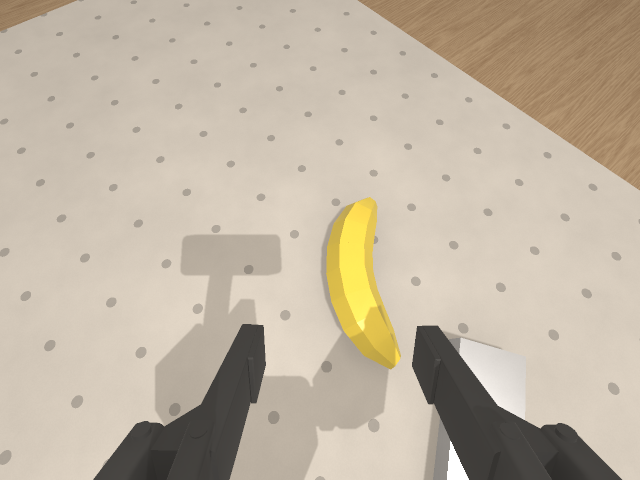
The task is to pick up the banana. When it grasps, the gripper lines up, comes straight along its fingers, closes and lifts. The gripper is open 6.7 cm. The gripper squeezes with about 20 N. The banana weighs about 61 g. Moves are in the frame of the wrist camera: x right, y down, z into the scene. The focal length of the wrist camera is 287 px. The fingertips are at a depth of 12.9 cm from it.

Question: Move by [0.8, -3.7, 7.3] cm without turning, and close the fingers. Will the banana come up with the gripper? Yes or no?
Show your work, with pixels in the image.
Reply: Open fingertips: [296, 254] and [391, 255]
Their height above the table: 1.3 cm
Way in: clear.
The fingers overlap it by 2.9 cm from their tips.
Width at the pads: 3.2 cm
Once gripped, the pads press on it head-on.
Weight: about 61 g
Center of mass: [357, 272]
The pads can hold that.
Answer: Yes
